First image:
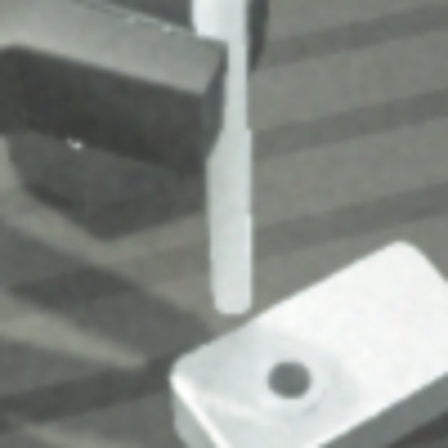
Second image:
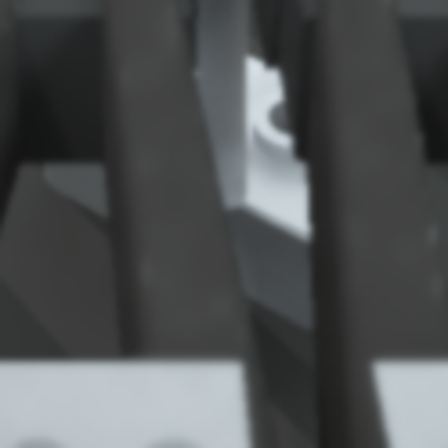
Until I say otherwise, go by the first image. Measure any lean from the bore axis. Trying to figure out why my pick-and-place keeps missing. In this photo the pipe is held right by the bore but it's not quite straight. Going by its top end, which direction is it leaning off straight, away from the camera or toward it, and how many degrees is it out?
Away from the camera, 3°

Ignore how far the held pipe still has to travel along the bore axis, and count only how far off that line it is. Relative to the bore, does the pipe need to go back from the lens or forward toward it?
Forward toward the lens, 16.2 mm.

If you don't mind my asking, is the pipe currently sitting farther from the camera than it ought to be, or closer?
farther

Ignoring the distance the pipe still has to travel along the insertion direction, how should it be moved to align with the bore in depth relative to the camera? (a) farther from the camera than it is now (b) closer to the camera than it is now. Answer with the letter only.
b

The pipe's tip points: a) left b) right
b

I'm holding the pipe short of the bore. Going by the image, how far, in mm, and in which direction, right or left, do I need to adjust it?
11.2 mm, right

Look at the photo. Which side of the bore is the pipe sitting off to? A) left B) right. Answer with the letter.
A

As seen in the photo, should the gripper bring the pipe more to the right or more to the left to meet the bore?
It should bring it more to the right.
